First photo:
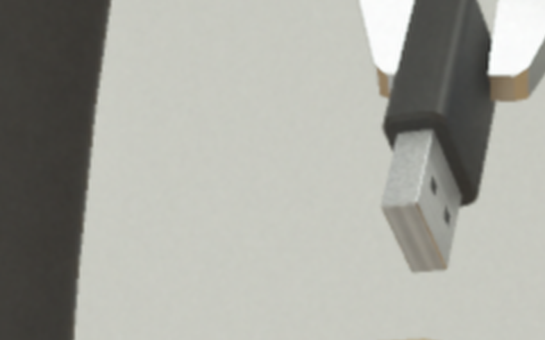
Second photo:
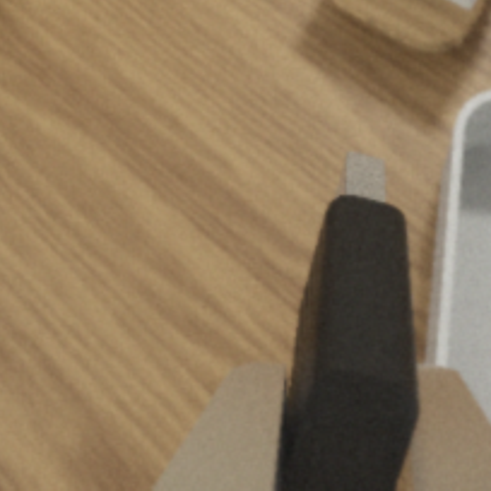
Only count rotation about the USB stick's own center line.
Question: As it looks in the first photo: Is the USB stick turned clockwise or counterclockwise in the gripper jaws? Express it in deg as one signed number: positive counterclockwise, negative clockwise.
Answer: 13.7

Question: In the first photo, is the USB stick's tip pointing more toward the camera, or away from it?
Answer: Toward

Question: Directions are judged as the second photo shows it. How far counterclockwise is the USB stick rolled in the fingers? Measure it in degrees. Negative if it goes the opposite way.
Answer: -13.7
